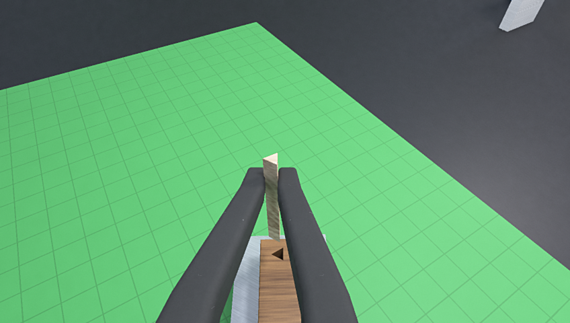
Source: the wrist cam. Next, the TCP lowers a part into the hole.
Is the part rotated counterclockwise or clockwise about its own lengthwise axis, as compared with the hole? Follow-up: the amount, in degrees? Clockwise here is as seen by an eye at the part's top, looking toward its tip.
Clockwise, 1.7 degrees
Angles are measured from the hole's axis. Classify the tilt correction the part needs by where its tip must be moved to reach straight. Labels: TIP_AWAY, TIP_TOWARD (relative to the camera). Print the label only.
TIP_AWAY
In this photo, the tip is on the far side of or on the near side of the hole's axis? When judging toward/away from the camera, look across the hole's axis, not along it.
Near side
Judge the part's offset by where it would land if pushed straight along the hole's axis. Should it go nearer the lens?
No
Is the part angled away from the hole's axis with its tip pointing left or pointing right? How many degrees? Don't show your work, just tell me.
0.0 degrees
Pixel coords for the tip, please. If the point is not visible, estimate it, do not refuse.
[276, 236]
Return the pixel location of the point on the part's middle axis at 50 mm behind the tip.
[273, 185]
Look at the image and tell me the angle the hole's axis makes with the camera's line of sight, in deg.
27.4 degrees
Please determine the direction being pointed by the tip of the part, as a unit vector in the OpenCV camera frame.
[0.00, 0.72, 0.70]
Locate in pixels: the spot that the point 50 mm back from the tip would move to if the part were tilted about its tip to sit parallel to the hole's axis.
[273, 188]
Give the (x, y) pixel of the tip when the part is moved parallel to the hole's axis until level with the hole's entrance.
[277, 263]
